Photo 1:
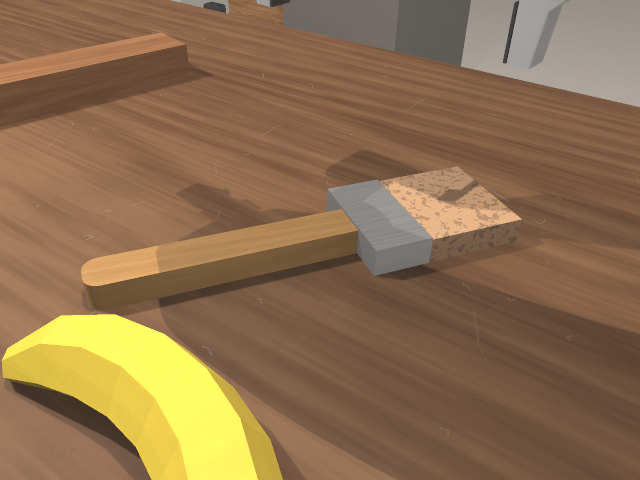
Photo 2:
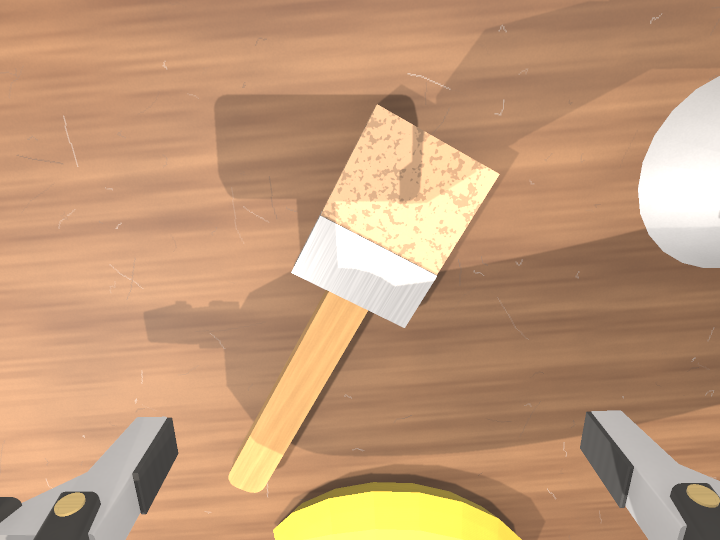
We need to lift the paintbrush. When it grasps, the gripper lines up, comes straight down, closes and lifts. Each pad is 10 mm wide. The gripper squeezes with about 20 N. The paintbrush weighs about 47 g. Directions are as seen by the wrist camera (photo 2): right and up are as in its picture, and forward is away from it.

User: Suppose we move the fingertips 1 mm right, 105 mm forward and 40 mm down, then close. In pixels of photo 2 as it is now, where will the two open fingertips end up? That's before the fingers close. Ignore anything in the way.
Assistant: (269, 439) and (472, 436)

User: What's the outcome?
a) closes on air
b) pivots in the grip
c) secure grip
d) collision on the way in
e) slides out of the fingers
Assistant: d

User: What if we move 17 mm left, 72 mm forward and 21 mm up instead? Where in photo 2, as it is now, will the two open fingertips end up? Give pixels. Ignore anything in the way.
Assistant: (206, 314) and (448, 311)

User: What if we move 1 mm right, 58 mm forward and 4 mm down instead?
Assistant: (243, 388) and (505, 385)

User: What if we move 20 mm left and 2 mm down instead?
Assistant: (90, 442) and (496, 436)
